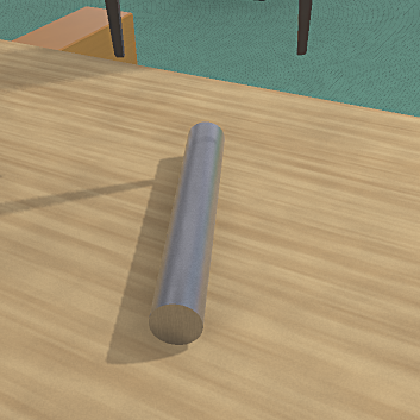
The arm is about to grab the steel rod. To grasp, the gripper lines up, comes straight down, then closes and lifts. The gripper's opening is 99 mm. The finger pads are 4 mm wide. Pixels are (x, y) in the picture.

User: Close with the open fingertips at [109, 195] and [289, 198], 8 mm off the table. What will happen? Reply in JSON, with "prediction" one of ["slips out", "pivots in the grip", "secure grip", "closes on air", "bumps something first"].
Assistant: {"prediction": "secure grip"}
